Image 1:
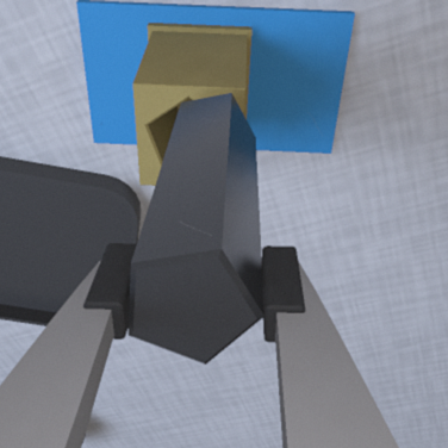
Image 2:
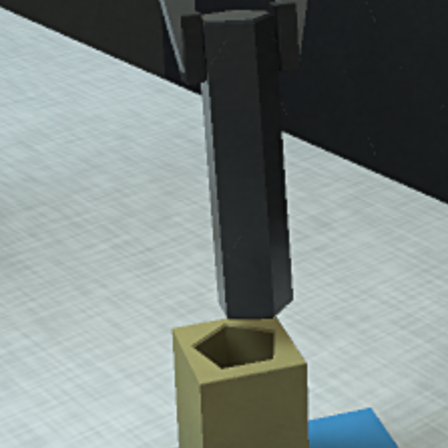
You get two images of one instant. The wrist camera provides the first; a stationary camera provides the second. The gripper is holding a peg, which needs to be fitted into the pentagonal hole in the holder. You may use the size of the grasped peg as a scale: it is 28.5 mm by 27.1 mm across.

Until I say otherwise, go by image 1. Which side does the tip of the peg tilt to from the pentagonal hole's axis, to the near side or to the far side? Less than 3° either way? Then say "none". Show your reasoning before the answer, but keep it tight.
If it were straight, the peg would be seen about 27° from end-on
It's seen about 18° from end-on
Its rear end leans 27 - 18 = 9° to the near side, so its tip points to the far side
=> far side
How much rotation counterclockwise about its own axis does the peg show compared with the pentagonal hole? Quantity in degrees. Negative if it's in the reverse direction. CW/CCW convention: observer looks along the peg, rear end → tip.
-23
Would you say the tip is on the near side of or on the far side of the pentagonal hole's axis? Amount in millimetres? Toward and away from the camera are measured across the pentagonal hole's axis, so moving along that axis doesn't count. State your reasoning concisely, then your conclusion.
Image 1: tip at (213, 130), pentagonal hole at (189, 140)
Image 2: tip at (254, 308), pentagonal hole at (237, 344)
Let g be the gap along the axis, d the offset away from image 1's camera, and s the offset to the right in image 1
s ≈ 8.2 mm
In image 1 it looks -4.7 mm out along the axis: 0.47 g + 0.88 d - 0.03 s = -4.7
In image 2 it looks 12.9 mm out along the axis: 0.86 g - 0.5 d + 0.07 s = 12.9
Solving: g = 8.7 mm, d = -9.7 mm
=> 9.7 mm to the near side
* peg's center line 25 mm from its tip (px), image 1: (210, 156)
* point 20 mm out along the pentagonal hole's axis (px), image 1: (184, 167)
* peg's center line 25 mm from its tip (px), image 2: (249, 244)
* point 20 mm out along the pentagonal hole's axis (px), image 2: (236, 296)
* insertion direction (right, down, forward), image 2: [0.02, 0.94, 0.34]
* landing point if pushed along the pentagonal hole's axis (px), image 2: (255, 329)
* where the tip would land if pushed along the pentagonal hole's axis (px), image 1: (214, 119)
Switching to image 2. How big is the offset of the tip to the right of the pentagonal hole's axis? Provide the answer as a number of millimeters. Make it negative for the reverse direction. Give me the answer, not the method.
6.7
